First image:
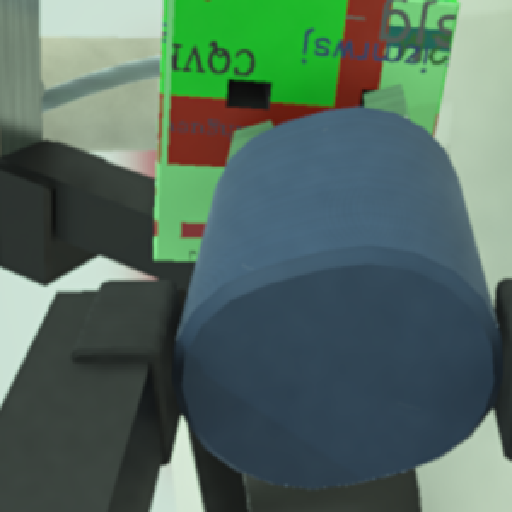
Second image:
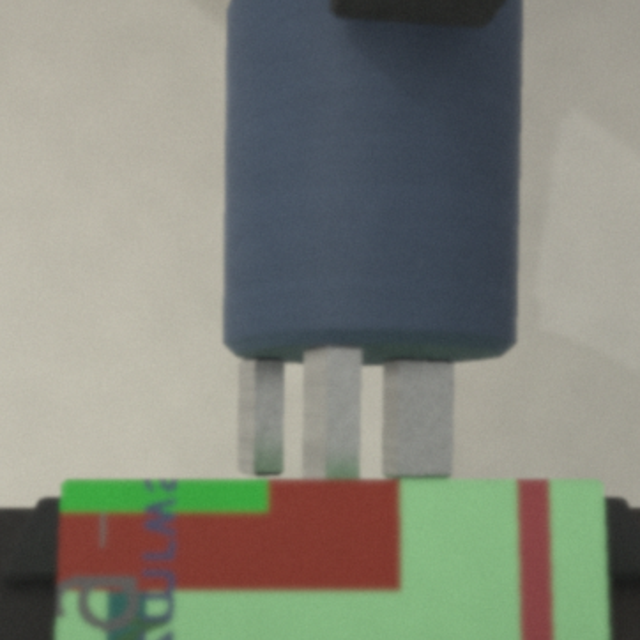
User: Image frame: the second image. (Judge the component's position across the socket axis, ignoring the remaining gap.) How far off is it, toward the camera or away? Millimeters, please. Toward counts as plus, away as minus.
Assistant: -4.7 mm

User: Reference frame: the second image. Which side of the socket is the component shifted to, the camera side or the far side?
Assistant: The far side, 4.7 mm.

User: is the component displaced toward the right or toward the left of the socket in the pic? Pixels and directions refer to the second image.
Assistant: toward the right

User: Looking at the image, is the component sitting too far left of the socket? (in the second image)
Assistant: No

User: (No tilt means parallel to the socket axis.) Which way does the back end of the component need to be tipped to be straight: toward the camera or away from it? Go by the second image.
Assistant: The back end needs to be tipped away from the camera.

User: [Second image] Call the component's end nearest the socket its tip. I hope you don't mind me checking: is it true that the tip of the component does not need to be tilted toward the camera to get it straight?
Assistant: No
